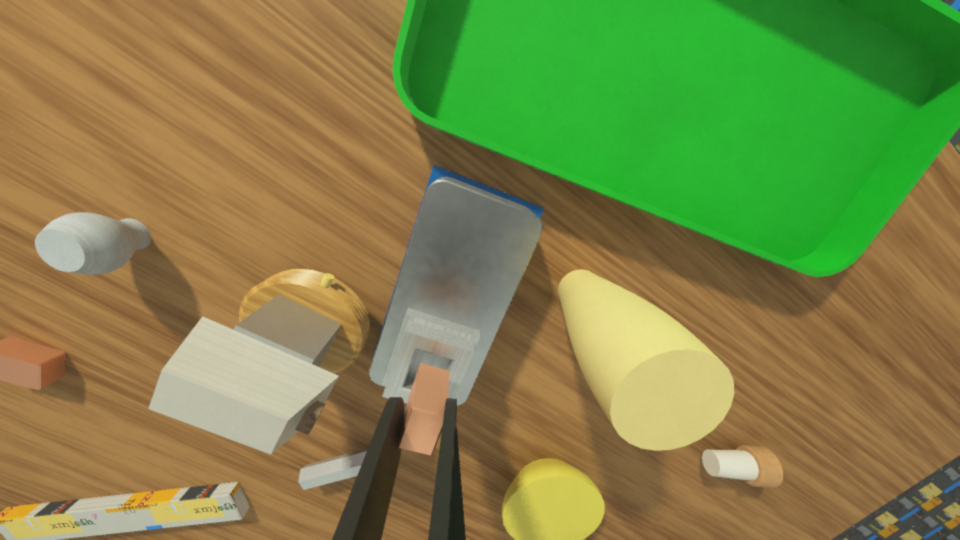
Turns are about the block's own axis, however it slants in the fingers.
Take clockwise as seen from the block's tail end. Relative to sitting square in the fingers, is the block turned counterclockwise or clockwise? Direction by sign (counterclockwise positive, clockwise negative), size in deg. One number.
-17.4
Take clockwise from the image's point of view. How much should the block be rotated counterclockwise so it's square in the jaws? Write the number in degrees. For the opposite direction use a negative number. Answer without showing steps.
+17.4
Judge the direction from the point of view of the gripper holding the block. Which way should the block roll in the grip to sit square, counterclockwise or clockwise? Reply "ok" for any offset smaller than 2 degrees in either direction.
Counterclockwise
